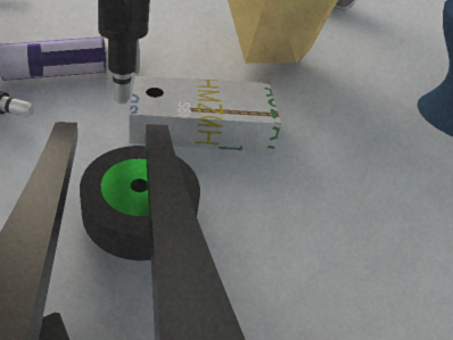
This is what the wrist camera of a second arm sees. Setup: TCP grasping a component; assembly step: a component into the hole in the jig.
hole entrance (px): [154, 92]
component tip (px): [121, 100]
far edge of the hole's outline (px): [154, 87]
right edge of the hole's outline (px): [163, 92]
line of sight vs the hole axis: 56°
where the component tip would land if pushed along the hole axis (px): [121, 122]

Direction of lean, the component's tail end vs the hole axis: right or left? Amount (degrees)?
1° right

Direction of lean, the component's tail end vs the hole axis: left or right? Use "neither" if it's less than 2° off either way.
neither

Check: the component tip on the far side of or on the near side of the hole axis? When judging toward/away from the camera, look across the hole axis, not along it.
near side

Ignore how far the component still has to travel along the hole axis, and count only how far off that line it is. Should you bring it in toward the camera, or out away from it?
Out away from it

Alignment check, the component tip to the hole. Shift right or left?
right
